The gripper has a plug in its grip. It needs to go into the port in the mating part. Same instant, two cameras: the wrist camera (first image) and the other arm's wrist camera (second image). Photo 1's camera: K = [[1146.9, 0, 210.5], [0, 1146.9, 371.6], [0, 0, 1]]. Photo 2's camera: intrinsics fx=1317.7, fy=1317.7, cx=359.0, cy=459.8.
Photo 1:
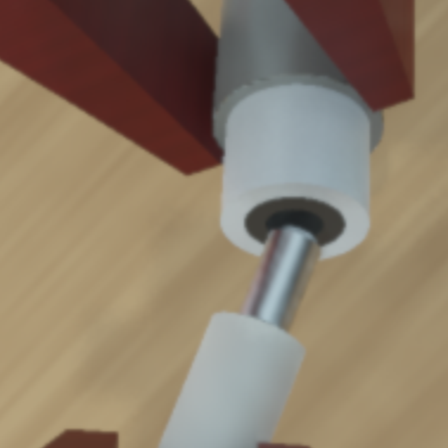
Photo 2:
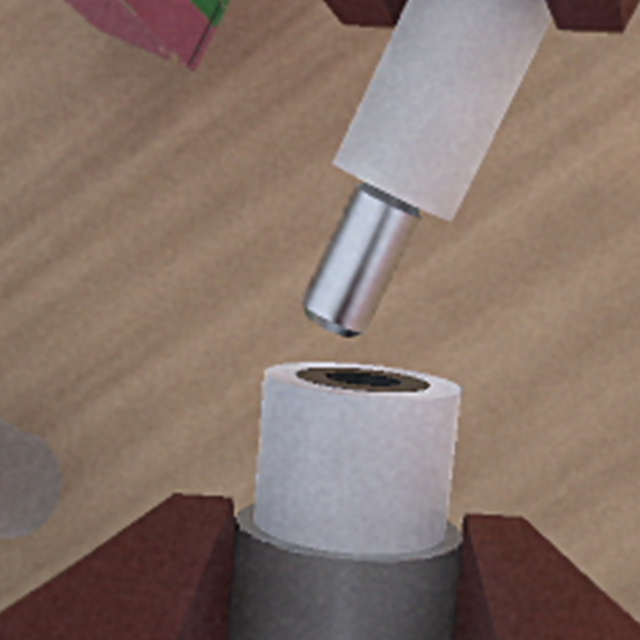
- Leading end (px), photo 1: (298, 236)
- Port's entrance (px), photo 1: (294, 224)
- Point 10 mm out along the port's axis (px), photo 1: (291, 309)
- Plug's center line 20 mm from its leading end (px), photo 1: (224, 419)
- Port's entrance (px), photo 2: (362, 379)
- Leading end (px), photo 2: (328, 326)
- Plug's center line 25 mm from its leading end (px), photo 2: (479, 9)
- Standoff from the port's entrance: 4.5 mm
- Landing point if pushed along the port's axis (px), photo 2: (323, 385)
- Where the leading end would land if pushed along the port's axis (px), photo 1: (299, 197)
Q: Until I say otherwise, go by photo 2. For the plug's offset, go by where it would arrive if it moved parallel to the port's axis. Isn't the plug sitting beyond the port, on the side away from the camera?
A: No
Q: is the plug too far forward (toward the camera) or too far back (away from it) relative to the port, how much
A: too far forward, 4.3 mm
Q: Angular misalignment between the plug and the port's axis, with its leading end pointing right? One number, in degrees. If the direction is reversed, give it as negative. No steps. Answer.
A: -21
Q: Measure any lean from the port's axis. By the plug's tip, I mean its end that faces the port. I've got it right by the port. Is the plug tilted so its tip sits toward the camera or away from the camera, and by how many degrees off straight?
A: Tip away from the camera, 2°
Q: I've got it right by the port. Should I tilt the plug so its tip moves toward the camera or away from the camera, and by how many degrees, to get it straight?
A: Tip toward the camera, 2°
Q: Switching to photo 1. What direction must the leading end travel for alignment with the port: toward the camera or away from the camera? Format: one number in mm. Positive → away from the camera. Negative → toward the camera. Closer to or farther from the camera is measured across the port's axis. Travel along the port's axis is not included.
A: 5.2
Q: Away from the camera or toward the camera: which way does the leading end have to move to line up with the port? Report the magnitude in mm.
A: Away, 5.2 mm
